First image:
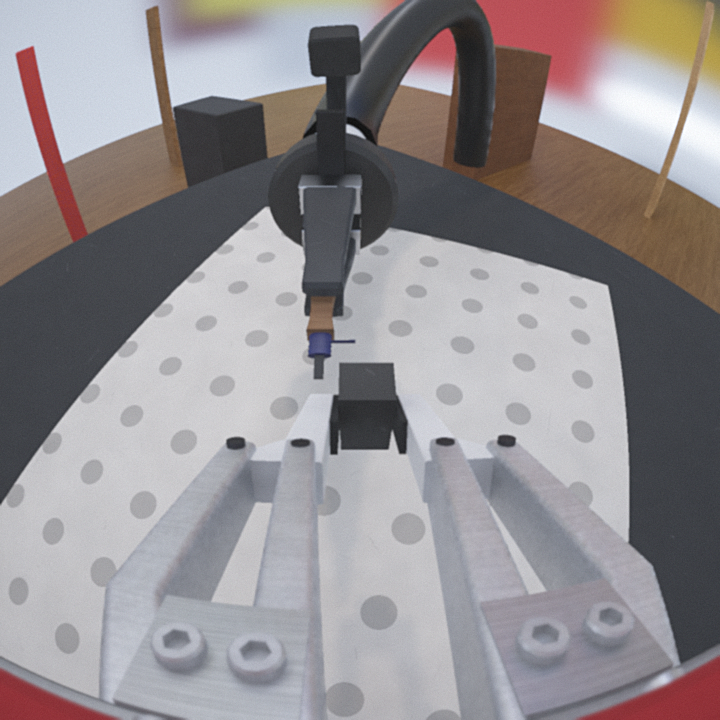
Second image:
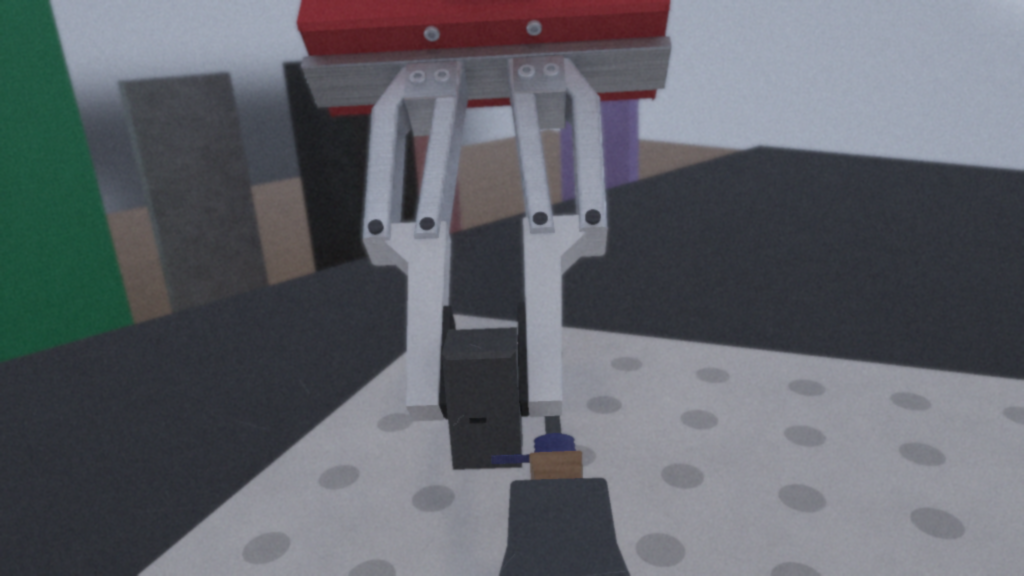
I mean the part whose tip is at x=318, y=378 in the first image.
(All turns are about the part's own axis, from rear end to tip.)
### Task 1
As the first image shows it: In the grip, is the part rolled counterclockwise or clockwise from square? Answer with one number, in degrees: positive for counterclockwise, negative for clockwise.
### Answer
0
